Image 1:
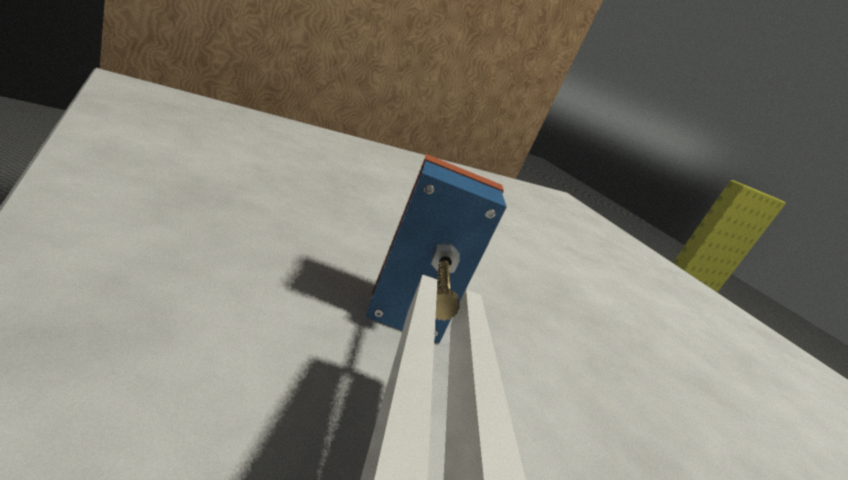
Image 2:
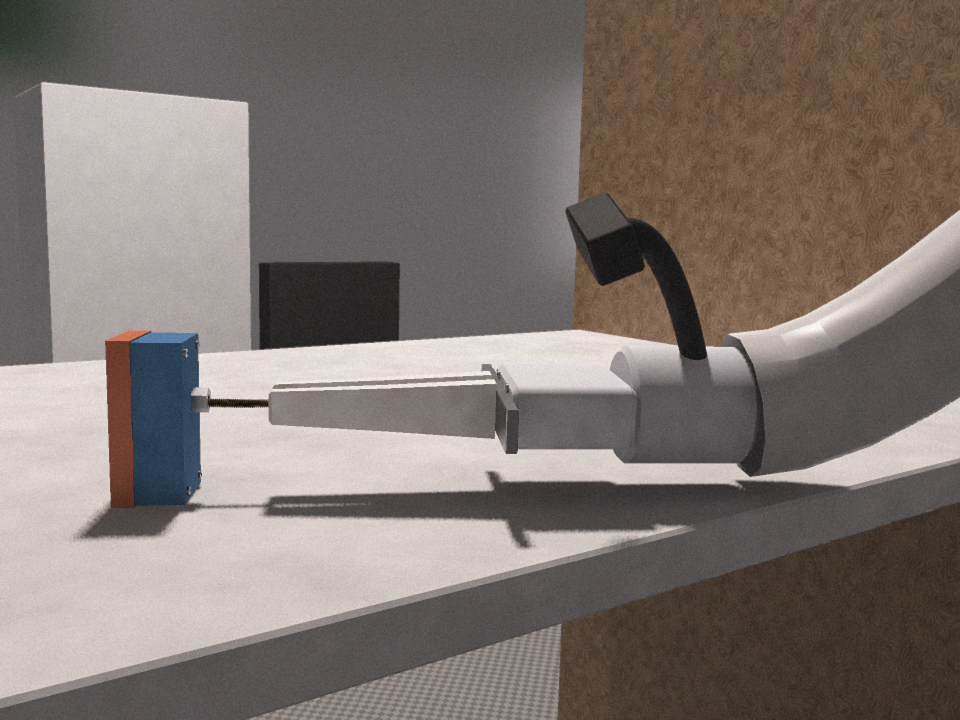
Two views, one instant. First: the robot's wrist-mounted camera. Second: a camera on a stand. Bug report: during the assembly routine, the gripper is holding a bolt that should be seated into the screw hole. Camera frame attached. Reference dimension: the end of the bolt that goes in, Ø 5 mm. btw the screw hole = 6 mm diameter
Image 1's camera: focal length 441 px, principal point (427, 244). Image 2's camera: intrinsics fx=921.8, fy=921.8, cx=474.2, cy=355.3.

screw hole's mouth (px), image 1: (445, 262)
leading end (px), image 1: (443, 265)
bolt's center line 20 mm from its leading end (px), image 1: (443, 287)
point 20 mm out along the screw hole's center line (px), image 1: (444, 283)
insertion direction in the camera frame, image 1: [0.06, -0.39, 0.92]
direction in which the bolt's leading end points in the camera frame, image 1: [0.04, -0.41, 0.91]
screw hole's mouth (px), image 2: (208, 399)
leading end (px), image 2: (209, 402)
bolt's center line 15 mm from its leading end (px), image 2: (239, 403)
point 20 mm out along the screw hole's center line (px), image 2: (248, 400)
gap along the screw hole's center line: 0.2 mm
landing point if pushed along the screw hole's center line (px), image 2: (208, 402)
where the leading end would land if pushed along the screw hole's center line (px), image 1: (443, 264)
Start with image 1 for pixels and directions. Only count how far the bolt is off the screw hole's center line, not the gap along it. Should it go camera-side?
Yes.
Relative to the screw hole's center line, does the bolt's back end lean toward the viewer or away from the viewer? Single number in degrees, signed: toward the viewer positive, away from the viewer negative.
-1
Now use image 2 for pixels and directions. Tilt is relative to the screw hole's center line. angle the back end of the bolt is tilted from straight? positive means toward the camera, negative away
-2°
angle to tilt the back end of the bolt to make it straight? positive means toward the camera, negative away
+2°
